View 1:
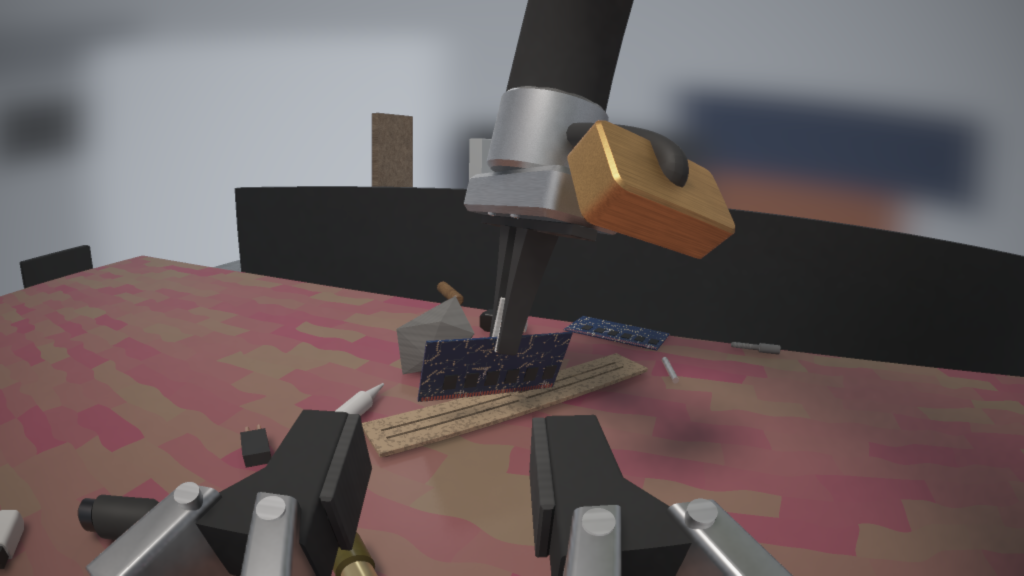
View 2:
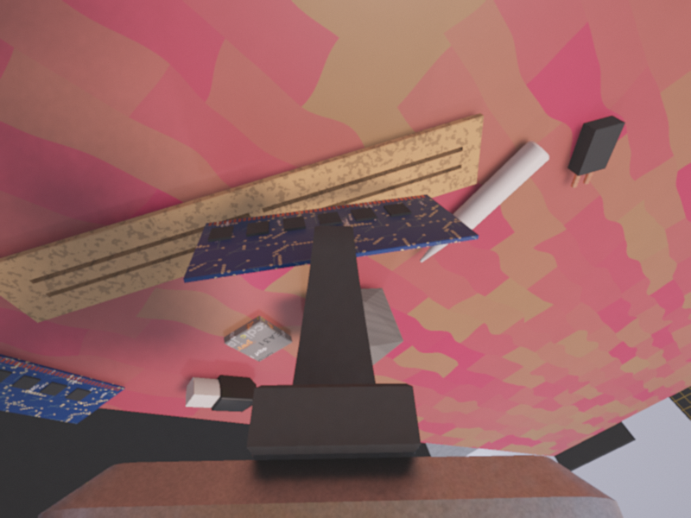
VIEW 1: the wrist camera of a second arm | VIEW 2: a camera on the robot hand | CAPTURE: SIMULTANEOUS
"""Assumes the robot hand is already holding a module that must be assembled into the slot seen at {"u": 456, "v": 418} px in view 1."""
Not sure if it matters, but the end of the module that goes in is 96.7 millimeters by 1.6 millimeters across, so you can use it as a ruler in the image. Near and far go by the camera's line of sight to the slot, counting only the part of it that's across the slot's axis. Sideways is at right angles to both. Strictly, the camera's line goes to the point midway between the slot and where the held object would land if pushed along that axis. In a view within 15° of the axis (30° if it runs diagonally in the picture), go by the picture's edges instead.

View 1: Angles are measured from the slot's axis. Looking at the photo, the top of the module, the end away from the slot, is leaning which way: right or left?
right
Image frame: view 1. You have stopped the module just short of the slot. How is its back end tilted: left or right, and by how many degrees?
Right, 10°
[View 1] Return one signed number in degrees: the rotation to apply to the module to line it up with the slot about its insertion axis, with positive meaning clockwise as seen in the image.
-9
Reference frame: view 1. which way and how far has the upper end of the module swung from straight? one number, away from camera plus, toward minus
-15°
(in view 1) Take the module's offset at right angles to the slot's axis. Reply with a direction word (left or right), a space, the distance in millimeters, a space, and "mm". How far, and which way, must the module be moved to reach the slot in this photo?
left 21.0 mm
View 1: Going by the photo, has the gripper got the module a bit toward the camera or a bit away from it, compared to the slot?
A bit away from the camera, 11.8 mm.
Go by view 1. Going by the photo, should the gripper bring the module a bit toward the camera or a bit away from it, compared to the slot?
A bit toward the camera, 11.8 mm.
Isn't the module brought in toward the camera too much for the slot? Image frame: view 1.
No
